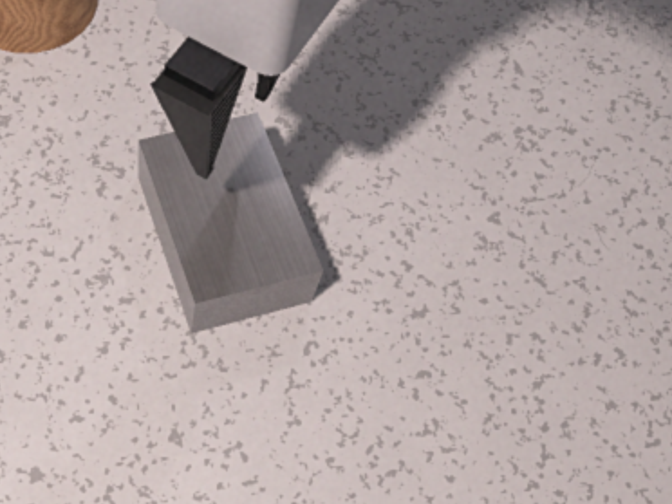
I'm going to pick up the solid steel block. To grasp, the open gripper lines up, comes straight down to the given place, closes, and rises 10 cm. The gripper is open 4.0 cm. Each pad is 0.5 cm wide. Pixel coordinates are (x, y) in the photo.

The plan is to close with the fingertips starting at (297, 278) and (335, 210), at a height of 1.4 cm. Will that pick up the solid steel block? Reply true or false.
false
